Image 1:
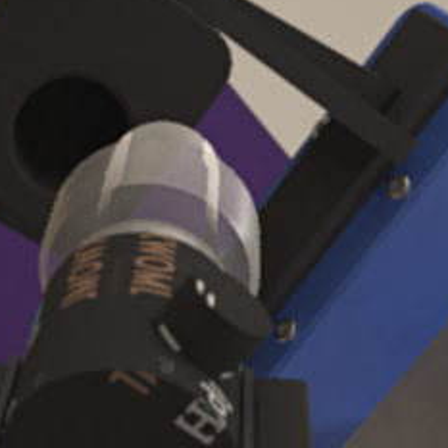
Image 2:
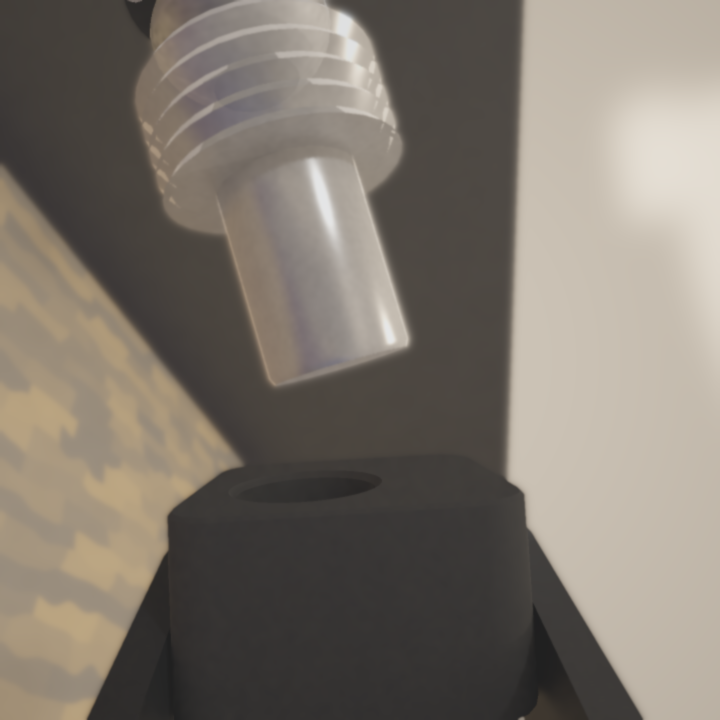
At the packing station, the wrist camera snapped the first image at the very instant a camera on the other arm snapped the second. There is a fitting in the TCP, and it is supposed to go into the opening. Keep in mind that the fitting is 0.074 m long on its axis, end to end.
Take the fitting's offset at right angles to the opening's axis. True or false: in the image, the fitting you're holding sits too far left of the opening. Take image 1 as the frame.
False
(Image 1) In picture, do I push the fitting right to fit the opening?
No
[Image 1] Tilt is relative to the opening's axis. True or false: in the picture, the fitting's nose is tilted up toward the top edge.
True
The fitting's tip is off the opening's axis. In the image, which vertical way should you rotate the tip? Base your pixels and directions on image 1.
Down
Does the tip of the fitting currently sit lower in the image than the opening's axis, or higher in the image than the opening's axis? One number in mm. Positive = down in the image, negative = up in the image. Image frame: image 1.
2.5
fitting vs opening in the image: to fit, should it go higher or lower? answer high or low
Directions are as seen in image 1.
high
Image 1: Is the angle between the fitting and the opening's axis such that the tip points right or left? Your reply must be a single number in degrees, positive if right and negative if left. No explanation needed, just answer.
9
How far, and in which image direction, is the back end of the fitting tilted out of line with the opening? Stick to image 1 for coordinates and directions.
9° to the left
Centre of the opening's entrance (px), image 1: (71, 137)
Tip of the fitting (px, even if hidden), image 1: (163, 173)
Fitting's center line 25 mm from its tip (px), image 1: (152, 248)
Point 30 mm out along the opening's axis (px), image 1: (78, 179)
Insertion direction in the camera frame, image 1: [-0.05, -0.34, 0.94]
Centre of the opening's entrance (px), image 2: (306, 484)
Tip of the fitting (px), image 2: (341, 366)
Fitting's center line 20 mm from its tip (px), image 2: (290, 195)
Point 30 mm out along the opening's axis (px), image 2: (295, 258)
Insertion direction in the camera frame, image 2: [0.05, 1.00, -0.04]
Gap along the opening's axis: 14.9 mm
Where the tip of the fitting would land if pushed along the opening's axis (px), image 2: (348, 503)
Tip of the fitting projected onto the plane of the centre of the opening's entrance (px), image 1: (154, 152)
